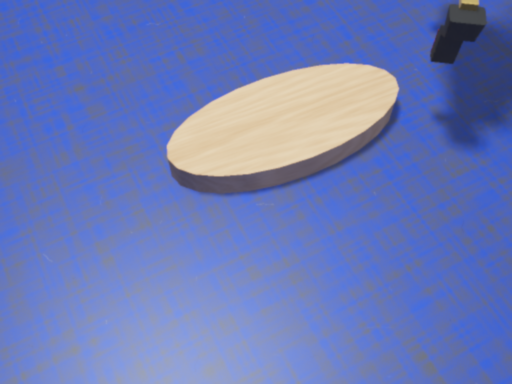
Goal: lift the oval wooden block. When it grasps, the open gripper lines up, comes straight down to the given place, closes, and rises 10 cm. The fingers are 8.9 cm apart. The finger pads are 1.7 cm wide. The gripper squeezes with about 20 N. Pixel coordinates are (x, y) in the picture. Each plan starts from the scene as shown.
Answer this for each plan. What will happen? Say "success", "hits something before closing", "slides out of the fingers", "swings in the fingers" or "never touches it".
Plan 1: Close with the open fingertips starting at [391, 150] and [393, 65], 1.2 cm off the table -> slides out of the fingers
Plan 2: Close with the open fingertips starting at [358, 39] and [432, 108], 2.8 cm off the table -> never touches it
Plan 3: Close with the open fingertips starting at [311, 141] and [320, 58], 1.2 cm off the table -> hits something before closing
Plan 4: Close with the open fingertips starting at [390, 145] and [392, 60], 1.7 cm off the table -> slides out of the fingers
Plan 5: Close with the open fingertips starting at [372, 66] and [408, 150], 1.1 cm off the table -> slides out of the fingers
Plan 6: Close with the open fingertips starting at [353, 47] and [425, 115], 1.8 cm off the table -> slides out of the fingers
